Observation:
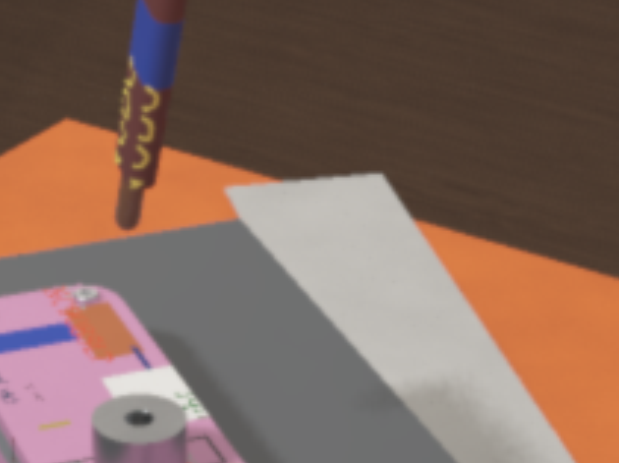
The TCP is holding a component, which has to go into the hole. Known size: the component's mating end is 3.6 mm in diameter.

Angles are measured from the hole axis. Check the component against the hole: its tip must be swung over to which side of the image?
Right
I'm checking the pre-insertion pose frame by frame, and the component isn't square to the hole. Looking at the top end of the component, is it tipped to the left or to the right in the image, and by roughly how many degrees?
To the right, about 7.5°
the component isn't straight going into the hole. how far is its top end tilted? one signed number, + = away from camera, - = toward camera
-15.2°
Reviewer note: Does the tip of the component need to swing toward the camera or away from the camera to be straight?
The tip needs to swing 15.2° toward the camera.
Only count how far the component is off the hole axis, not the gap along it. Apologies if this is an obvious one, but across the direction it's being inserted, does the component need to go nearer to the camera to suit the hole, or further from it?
nearer
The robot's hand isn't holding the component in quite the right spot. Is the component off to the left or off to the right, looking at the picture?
It's off to the left.
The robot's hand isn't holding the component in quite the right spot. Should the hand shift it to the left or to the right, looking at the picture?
It should shift it to the right.
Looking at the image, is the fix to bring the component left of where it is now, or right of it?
The fix is to bring it right.
